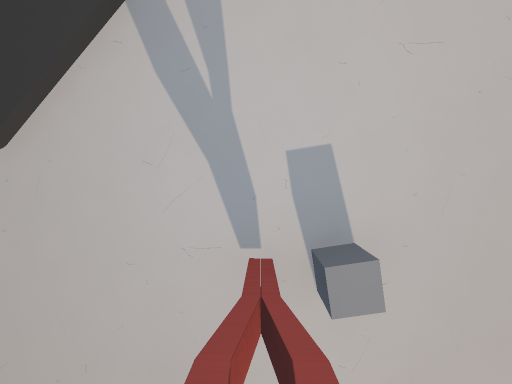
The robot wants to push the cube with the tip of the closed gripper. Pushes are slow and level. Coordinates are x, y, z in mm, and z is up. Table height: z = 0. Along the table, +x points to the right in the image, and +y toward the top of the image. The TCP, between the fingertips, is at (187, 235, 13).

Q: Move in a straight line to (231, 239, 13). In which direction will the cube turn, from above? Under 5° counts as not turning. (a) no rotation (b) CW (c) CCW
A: b
